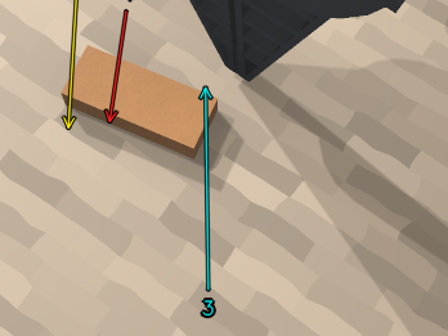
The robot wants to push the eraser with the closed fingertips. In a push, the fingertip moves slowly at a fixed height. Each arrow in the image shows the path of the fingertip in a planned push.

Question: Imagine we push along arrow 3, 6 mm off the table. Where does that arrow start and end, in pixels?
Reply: From [208, 289] to [205, 87]

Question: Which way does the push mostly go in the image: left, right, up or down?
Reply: up

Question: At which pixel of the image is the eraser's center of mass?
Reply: [140, 101]

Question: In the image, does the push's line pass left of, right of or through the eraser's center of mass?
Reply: Right of it

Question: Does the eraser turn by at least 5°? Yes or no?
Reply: Yes
